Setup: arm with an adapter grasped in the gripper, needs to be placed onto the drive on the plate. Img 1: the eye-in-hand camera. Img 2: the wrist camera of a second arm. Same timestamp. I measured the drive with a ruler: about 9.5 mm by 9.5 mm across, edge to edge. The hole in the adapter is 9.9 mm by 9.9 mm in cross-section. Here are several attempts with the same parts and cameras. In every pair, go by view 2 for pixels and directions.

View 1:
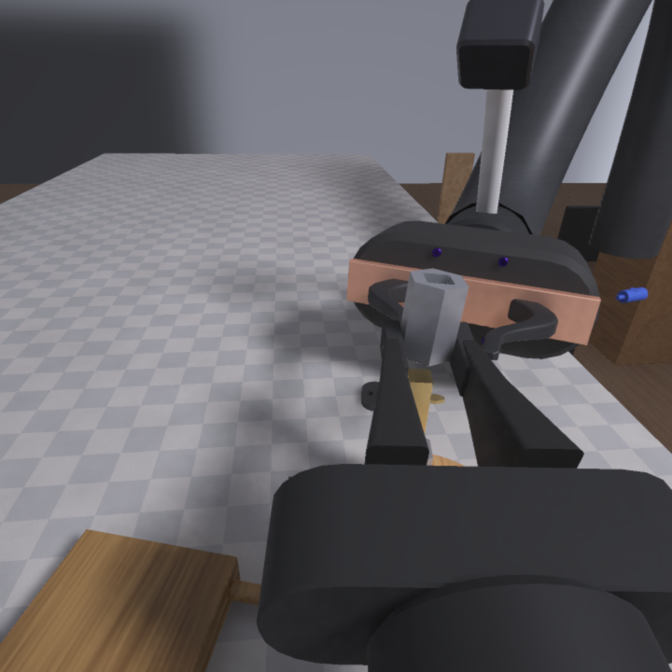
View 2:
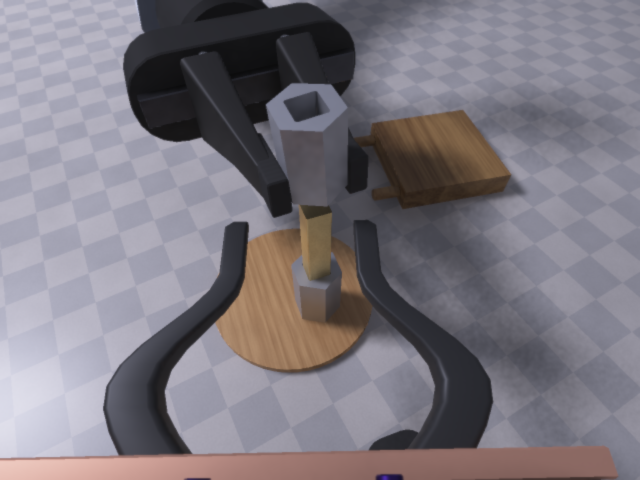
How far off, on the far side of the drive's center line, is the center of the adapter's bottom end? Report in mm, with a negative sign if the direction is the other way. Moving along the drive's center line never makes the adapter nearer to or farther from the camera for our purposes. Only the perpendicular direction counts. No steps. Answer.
0.1

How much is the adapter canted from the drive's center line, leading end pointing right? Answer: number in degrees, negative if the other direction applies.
3

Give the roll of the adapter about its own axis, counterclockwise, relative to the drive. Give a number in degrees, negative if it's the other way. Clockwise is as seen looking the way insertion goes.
3

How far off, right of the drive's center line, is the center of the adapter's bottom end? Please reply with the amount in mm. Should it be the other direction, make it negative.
-0.1
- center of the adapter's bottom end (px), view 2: [314, 183]
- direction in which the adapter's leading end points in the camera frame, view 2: [0.05, 0.55, 0.83]
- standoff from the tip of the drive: 11.1 mm

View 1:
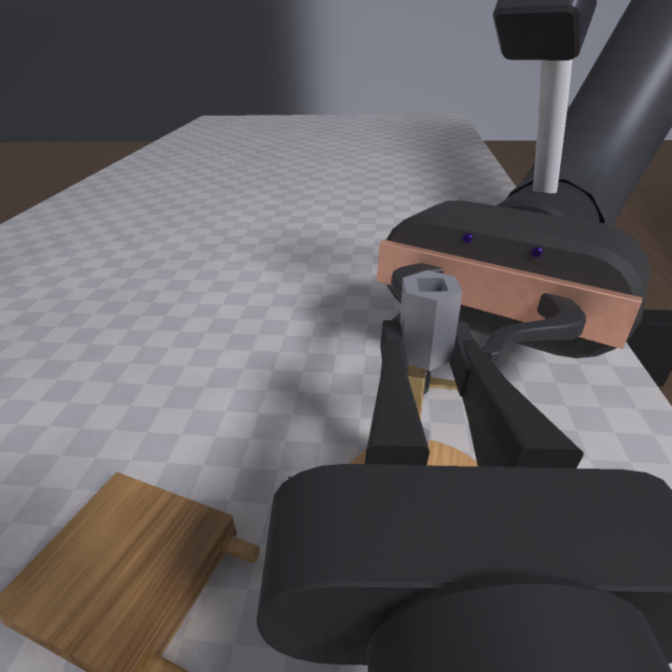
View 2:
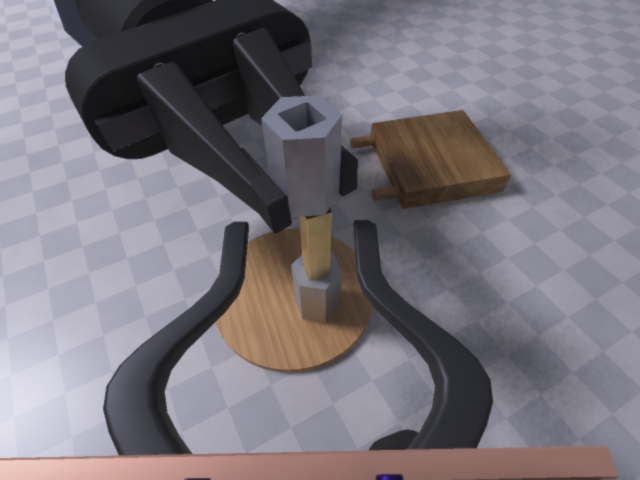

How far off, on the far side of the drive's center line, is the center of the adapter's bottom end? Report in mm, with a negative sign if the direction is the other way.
-2.0

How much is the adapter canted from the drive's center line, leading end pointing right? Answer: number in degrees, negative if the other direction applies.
0

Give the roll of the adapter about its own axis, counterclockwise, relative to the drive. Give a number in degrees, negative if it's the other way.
14

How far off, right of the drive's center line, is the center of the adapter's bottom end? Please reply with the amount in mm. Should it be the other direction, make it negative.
-2.9
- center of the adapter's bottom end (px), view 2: [305, 195]
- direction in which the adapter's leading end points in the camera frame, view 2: [0.01, 0.61, 0.79]
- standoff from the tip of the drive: 7.8 mm

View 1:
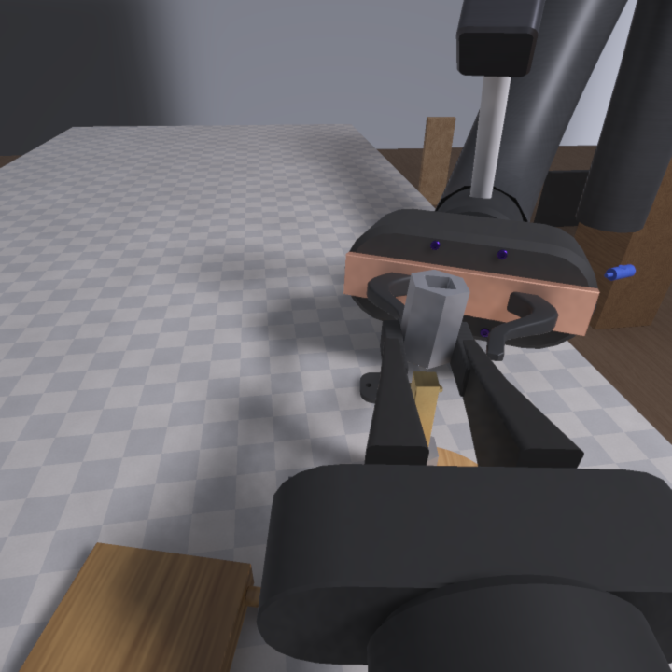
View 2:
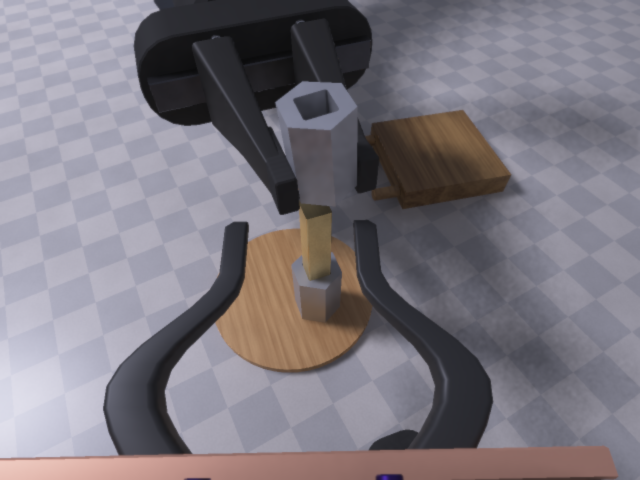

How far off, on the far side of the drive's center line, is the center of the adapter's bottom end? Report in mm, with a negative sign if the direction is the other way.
-0.6

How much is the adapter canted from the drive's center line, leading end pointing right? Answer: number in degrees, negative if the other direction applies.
4

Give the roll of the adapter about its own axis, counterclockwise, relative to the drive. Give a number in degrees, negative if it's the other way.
0

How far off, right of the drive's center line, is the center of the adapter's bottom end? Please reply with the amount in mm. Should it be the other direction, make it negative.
2.9
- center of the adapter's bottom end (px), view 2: [323, 182]
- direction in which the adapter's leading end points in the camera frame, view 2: [0.07, 0.56, 0.83]
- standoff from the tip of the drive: 11.8 mm

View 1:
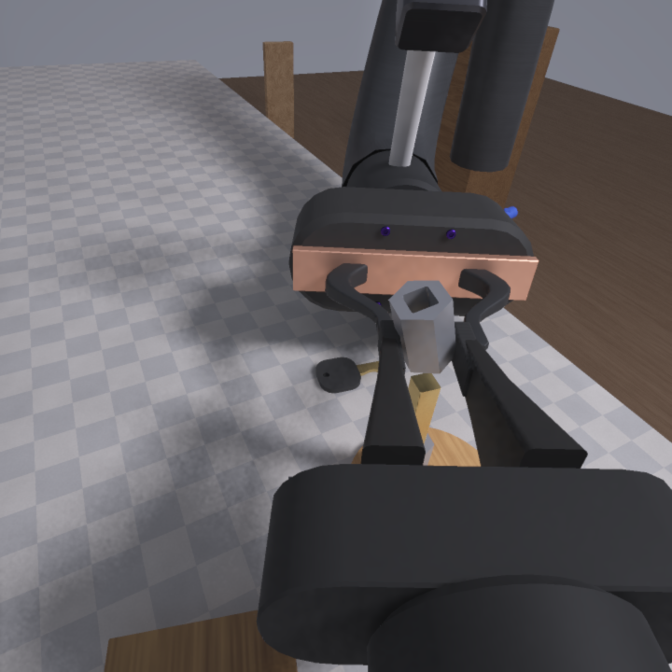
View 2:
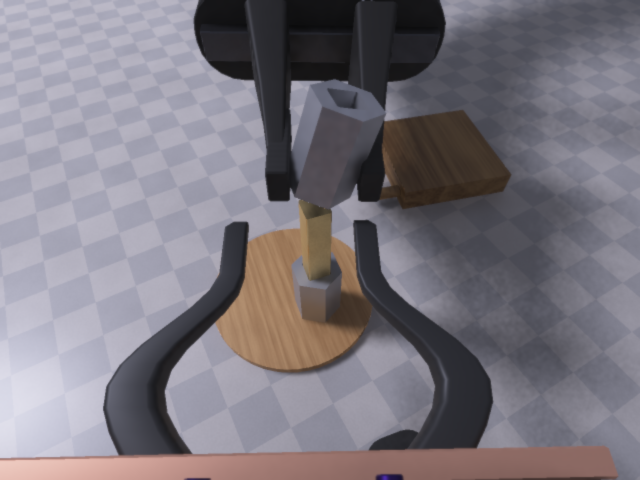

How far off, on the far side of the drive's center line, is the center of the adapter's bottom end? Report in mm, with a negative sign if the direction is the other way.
-3.1

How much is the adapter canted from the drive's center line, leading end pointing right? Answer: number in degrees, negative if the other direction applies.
-16

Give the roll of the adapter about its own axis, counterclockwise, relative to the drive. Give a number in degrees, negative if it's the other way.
-3

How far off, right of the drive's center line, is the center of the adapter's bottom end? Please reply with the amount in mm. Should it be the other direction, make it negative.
1.0
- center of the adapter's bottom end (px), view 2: [317, 186]
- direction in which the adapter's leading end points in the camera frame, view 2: [-0.27, 0.68, 0.68]
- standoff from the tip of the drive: 12.6 mm

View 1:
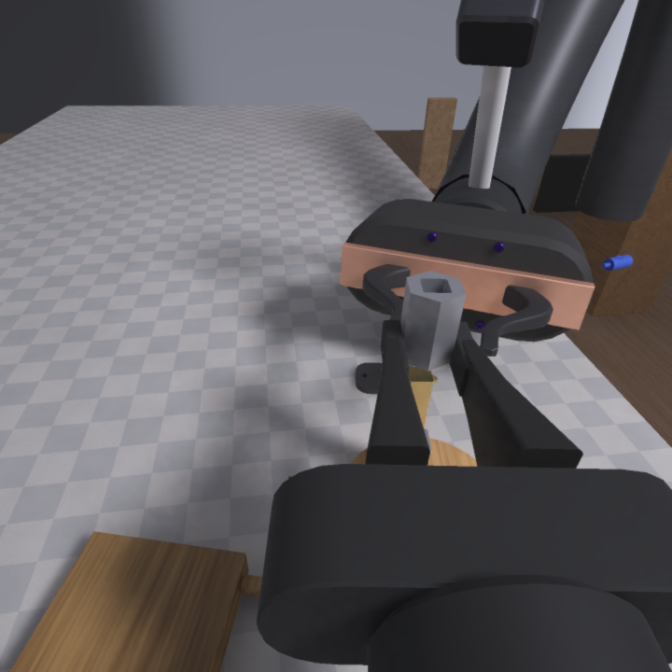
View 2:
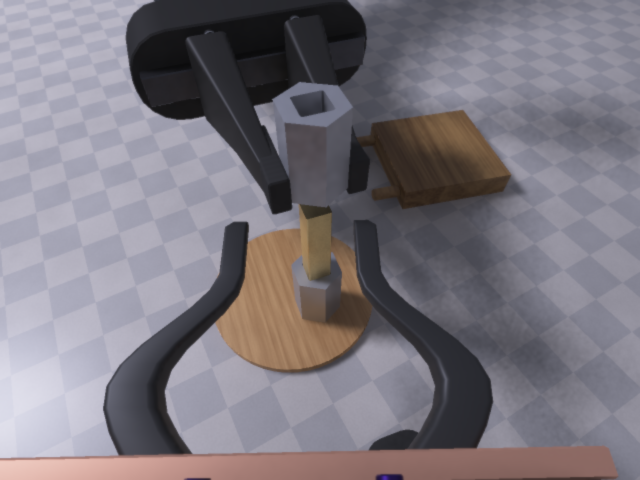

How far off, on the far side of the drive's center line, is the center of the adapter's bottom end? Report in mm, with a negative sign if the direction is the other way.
0.0

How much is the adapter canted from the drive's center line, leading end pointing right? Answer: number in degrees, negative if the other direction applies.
0

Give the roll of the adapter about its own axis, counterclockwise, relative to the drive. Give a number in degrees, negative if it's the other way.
0

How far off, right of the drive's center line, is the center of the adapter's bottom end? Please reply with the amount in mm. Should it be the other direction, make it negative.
0.0
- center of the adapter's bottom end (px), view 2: [314, 184]
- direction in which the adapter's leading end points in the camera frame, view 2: [0.01, 0.61, 0.79]
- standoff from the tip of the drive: 10.5 mm
